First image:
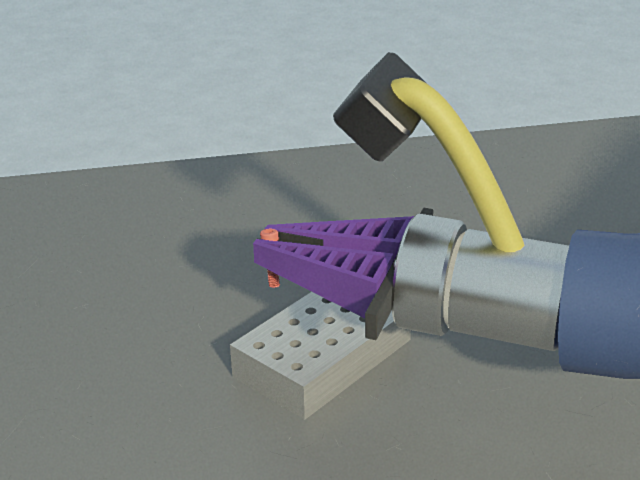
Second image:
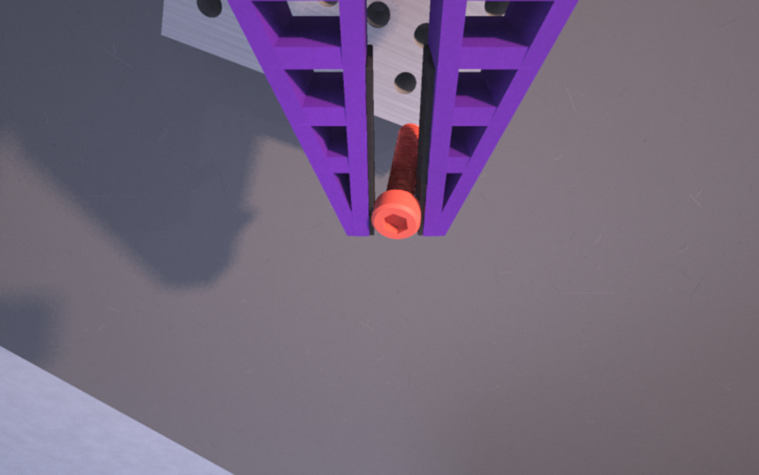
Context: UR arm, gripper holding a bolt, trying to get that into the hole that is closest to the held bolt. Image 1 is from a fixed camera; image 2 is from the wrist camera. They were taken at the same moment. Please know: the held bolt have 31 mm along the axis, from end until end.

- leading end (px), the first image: (274, 285)
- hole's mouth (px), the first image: (276, 333)
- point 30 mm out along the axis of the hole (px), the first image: (274, 288)
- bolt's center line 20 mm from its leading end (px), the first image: (270, 250)
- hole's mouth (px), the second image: (405, 83)
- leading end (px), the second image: (410, 133)
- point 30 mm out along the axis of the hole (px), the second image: (410, 129)
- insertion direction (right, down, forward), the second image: [0.00, -0.64, 0.77]
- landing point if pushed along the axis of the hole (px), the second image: (405, 83)
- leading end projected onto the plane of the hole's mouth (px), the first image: (276, 333)
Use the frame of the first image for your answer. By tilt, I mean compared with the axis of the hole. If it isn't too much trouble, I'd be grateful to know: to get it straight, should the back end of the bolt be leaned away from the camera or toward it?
Toward
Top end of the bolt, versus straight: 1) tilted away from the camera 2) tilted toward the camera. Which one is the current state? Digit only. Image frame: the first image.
1
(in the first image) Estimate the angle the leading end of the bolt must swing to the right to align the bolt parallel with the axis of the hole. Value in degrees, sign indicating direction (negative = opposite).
-3
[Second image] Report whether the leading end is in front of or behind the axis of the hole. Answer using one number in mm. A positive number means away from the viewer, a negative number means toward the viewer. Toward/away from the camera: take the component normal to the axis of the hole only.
0
